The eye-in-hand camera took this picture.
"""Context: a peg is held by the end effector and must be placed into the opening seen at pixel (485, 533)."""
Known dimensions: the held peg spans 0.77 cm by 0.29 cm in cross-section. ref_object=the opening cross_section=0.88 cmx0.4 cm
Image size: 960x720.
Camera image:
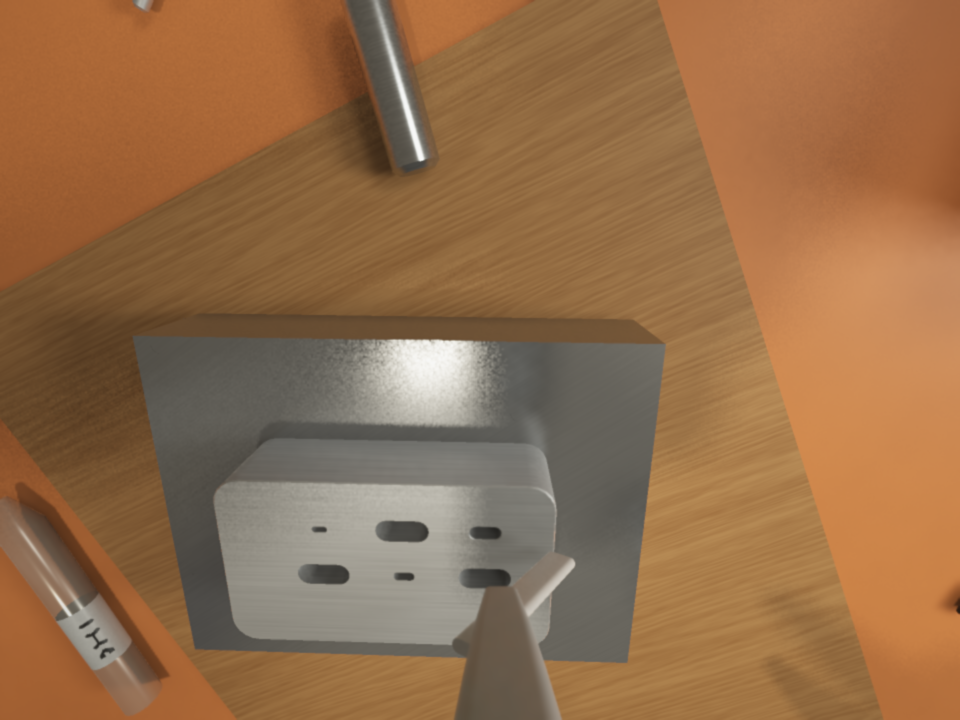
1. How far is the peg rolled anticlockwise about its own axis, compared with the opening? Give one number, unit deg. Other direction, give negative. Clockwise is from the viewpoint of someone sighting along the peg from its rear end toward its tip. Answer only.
0
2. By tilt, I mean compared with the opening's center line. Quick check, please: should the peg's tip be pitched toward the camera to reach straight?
Yes
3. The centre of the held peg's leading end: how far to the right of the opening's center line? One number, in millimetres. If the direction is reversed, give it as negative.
+20
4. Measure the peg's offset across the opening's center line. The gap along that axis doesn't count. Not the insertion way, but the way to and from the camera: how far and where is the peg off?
4 mm too far from the camera
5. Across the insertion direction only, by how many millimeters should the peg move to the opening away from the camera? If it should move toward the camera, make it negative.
-4 mm
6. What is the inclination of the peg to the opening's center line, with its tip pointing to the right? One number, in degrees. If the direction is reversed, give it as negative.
+29
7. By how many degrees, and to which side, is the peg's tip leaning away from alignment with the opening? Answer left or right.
29 degrees, right
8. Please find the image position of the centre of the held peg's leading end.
(560, 559)
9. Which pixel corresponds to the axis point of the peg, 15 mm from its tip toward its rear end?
(536, 584)
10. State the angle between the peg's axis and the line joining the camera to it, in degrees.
33
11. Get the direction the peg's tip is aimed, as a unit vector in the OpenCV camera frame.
[0.53, -0.04, 0.85]
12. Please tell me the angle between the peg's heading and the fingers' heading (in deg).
34
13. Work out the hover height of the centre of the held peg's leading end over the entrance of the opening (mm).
8
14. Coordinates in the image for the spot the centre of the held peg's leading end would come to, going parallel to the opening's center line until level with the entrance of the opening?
(557, 540)
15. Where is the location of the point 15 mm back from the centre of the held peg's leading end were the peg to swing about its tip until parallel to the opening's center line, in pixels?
(569, 603)
